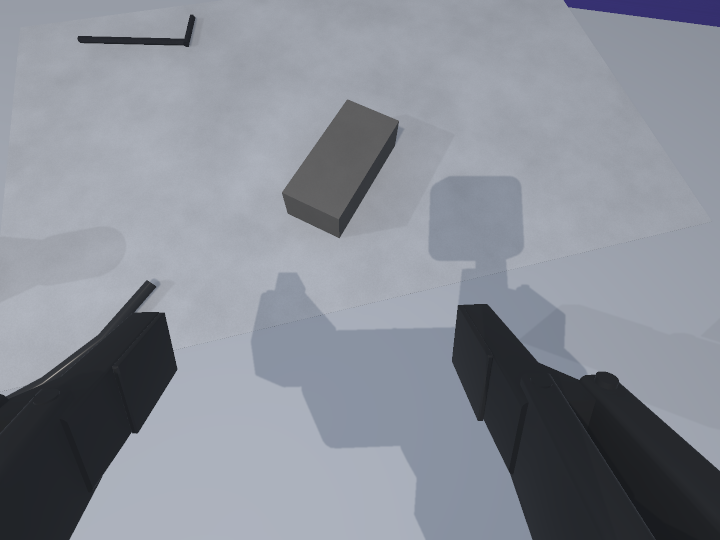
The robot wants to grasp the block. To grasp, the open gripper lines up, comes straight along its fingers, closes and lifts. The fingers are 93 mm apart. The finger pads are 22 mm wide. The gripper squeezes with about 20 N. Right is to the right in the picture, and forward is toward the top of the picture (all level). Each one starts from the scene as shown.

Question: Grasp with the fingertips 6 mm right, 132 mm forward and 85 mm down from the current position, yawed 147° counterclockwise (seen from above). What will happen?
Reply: It's held firmly, and lifts cleanly.

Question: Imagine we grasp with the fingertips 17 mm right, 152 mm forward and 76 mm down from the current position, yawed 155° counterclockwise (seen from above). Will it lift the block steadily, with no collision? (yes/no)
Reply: yes

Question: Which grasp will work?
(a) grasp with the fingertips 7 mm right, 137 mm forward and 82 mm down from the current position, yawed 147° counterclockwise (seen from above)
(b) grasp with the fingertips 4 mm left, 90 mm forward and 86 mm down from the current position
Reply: (a)

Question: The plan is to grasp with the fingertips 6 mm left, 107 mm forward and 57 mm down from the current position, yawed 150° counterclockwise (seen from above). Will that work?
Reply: No.

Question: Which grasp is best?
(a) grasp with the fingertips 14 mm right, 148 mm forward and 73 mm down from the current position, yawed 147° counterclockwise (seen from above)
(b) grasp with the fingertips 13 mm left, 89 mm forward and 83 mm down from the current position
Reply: (a)

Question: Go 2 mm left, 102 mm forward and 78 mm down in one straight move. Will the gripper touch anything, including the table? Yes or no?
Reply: No

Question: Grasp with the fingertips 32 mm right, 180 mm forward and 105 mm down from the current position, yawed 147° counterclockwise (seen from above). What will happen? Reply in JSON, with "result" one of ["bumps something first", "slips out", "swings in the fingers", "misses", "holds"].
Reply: {"result": "bumps something first"}

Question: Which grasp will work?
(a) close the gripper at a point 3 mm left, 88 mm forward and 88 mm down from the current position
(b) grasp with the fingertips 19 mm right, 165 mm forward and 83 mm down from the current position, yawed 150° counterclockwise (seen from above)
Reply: (b)

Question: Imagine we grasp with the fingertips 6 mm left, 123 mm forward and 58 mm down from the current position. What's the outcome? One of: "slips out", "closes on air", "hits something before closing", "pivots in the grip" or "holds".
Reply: closes on air

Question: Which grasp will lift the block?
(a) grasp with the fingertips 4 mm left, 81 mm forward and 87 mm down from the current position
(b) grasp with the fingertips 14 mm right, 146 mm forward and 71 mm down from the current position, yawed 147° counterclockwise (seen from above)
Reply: (b)

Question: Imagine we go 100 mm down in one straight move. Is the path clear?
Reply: No.

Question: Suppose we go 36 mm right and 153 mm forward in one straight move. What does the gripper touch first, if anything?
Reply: Nothing
